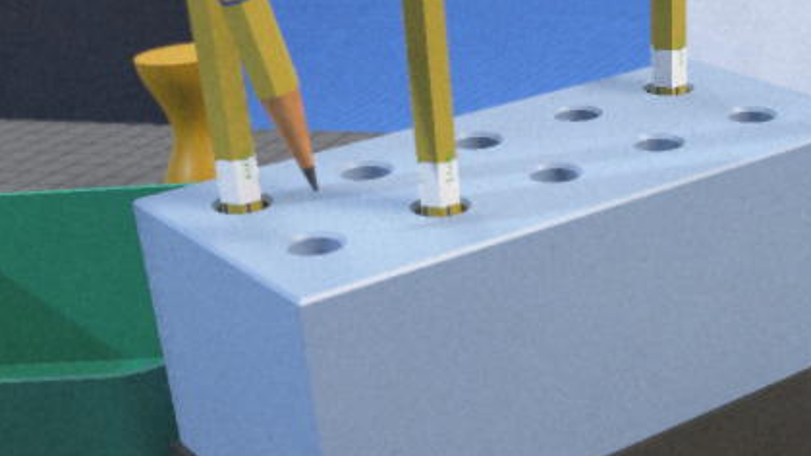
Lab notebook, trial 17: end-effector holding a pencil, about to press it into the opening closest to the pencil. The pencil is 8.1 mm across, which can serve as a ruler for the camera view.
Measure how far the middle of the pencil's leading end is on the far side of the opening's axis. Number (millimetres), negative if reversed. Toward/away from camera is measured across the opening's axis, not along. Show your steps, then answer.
Leading end at (316, 190), opening at (314, 243)
Gap along the axis ≈ 9.1 mm
Pushed straight in, it lands at (323, 240)
Its miss has a component of 1.6 px farther from the camera
Scale that way ≈ 2.14 px/mm
Offset = 1.6 / 2.14 = 0.7 mm
Final answer: 0.7

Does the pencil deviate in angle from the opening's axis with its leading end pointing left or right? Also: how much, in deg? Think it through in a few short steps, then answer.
Leading end at (316, 190)
20 mm back along its center line: (272, 76)
If it were straight, that would be at (300, 72)
The difference has a component of 28.3 px left
At about 6.23 px/mm, that's 28.3 / 6.23 = 4.5 mm
Its rear end leans asin(4.5 / 20) = 13° that way, so its leading end points right
Final answer: Right, 13 degrees

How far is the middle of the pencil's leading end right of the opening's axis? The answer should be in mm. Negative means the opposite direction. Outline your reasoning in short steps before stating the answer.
Leading end at (316, 190), opening at (314, 243)
Gap along the axis ≈ 9.1 mm
Pushed straight in, it lands at (323, 240)
Its miss has a component of 8.8 px right
Scale that way ≈ 5.86 px/mm
Offset = 8.8 / 5.86 = 1.5 mm
Final answer: 1.5

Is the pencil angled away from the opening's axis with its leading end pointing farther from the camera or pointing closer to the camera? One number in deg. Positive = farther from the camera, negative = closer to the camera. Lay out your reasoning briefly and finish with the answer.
If it were straight, the pencil would be seen about 71° from end-on
It's seen about 75° from end-on
Its rear end leans 75 - 71 = 4° farther from the camera, so its leading end points closer to the camera
Final answer: -4
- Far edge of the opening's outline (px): (313, 233)
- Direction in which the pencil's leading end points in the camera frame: [0.25, 0.83, 0.50]
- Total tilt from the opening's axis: 14 degrees
